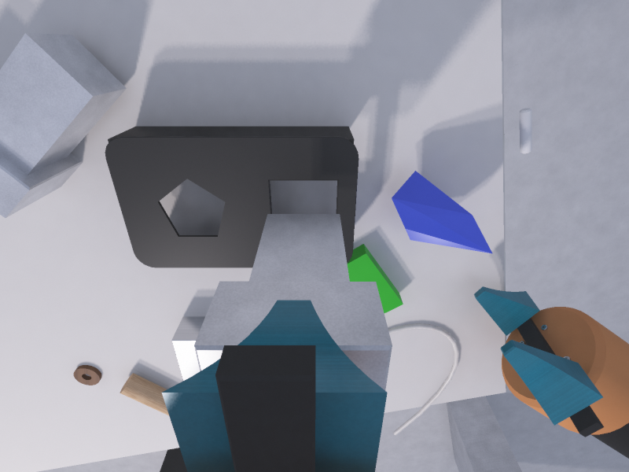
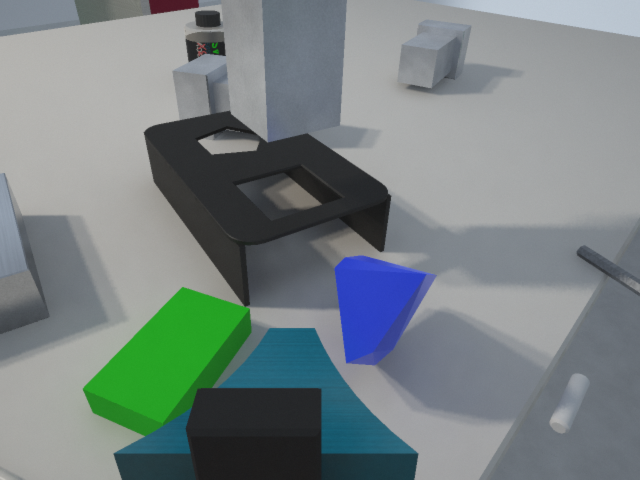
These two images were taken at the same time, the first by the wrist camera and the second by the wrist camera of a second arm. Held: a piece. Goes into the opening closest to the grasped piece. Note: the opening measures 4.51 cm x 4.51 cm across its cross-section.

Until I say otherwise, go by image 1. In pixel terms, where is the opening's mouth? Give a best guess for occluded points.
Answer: x=304, y=212
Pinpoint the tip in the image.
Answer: x=304, y=244
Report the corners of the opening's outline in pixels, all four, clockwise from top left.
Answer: x=269, y=181, x=337, y=181, x=335, y=240, x=273, y=240
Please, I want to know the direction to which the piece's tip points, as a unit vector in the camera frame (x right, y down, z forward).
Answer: [0.00, -0.48, 0.87]
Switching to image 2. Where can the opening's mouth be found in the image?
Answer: x=287, y=189
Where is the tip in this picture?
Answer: x=284, y=119
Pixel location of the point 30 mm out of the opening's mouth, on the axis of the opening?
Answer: x=286, y=139
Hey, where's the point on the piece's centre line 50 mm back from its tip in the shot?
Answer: x=282, y=11
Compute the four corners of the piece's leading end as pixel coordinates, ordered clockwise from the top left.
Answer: x=230, y=113, x=298, y=100, x=340, y=125, x=267, y=142
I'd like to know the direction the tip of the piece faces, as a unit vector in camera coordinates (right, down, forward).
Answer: [-0.03, 0.81, 0.59]
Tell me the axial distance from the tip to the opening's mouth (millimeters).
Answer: 41.9 mm
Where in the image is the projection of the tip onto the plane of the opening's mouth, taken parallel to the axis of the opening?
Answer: x=285, y=191
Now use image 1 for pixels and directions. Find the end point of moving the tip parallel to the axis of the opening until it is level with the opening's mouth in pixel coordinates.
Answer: x=305, y=214
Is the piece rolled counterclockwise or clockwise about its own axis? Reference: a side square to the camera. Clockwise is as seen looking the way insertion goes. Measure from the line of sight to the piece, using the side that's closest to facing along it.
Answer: Counterclockwise
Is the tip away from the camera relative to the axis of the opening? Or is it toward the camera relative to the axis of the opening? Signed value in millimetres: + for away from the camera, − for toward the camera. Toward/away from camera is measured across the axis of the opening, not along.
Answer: 1.8
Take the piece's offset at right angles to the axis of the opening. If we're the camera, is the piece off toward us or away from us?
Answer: away from us
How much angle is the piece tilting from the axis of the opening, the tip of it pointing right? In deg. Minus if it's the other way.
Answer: 0.1
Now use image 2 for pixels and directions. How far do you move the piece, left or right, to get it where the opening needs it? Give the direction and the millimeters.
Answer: 1.1 mm right
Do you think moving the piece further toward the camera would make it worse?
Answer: Yes
